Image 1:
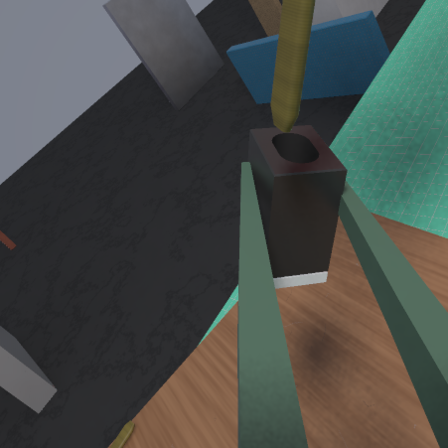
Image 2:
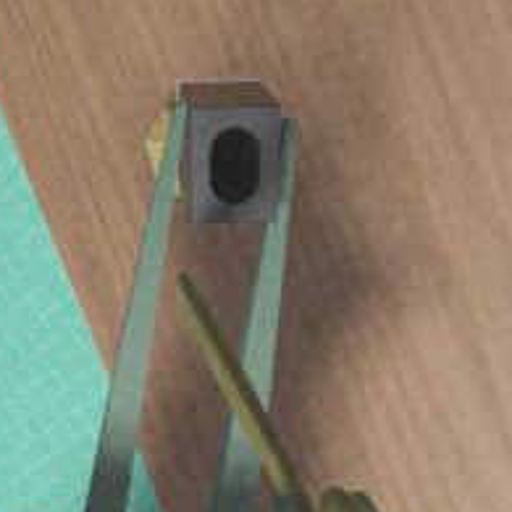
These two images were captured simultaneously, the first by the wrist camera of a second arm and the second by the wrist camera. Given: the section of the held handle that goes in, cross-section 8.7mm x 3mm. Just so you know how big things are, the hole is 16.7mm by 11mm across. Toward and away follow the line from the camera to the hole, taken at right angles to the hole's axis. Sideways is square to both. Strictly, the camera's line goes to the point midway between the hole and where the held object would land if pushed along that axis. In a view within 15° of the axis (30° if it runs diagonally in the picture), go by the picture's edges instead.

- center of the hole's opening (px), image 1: [294, 147]
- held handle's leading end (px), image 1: [281, 127]
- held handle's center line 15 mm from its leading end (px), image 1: [291, 56]
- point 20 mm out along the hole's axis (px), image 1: [302, 79]
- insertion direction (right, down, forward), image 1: [-0.01, 0.88, 0.47]
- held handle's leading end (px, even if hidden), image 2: [183, 288]
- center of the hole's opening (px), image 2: [234, 166]
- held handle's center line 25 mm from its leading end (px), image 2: [199, 319]
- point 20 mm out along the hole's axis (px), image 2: [245, 187]
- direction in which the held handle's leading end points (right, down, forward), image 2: [-0.09, -0.35, 0.93]
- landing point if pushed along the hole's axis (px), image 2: [177, 263]
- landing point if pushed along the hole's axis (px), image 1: [274, 197]
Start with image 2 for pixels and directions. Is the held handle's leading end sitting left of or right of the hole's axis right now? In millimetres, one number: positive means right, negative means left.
-18.6
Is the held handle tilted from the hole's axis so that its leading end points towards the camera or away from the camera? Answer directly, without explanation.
away
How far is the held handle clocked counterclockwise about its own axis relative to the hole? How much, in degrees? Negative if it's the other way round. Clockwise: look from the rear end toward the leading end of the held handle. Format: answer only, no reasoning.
+9
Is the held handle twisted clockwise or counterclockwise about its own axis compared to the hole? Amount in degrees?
9° counterclockwise
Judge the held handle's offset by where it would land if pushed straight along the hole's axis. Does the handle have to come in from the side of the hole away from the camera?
Yes
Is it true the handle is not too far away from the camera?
No
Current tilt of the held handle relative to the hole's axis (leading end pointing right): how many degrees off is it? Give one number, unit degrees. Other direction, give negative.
-5
